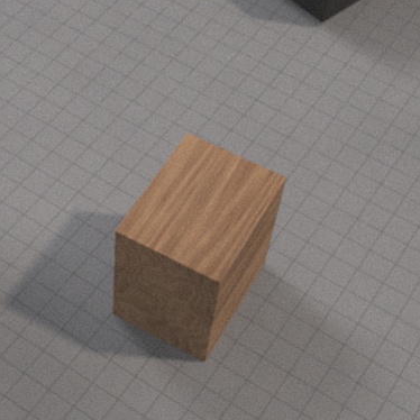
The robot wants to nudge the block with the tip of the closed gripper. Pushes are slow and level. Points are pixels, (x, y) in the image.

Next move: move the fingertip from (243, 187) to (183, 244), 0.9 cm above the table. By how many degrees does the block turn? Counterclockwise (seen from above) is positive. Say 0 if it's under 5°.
19
